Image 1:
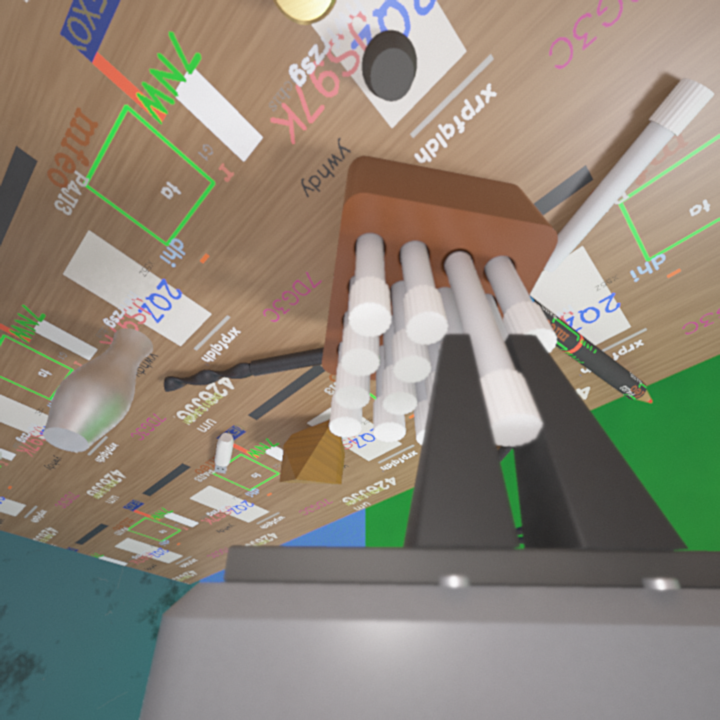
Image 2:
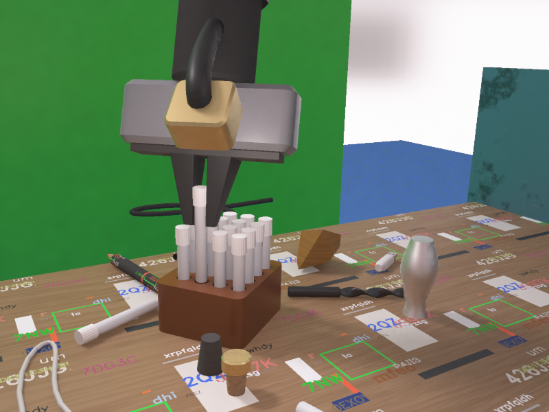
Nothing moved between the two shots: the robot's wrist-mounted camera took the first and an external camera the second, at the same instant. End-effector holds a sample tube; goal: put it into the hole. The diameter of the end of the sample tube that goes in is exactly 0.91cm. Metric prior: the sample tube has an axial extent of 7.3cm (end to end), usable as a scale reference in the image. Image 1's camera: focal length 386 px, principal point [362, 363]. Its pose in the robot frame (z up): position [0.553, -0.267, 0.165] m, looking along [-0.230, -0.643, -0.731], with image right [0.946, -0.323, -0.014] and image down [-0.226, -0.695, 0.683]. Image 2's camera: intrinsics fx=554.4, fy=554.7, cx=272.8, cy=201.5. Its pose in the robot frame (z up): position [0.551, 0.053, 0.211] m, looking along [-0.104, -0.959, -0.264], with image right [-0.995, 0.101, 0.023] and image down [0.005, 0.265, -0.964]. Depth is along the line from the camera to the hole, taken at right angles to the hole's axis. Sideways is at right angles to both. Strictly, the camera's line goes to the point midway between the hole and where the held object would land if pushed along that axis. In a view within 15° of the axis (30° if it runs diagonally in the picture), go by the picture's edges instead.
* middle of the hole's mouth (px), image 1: [457, 263]
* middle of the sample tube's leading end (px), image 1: [457, 262]
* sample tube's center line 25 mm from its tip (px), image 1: [471, 303]
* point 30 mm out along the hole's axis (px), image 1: [474, 313]
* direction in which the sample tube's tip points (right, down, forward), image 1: [0.01, -0.68, 0.73]
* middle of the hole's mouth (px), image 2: [201, 280]
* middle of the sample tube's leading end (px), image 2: [201, 280]
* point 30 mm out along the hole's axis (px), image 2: [201, 243]
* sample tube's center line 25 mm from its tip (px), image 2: [201, 249]
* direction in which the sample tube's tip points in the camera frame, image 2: [-0.02, 0.96, 0.26]
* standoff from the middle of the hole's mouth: 0.2 mm
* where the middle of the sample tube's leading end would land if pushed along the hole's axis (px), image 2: [201, 280]
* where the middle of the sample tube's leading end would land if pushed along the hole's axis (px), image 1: [457, 262]
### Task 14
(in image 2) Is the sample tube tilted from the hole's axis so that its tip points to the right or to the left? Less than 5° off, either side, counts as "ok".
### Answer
ok
